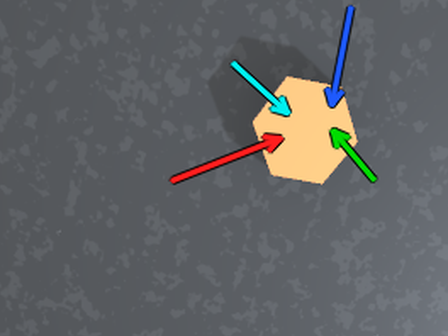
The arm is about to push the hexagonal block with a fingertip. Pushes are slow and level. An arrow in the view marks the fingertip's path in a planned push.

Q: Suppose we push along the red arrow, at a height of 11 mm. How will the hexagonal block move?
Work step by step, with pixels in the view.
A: The push goes from [173, 180] to [280, 138].
In the view, it goes mostly right.
The center of mass is at [304, 130].
The push's line passes through the center of mass.
Pushing right, through the center of mass, slides it with almost no turn.
Answer: It slides along with almost no turn.
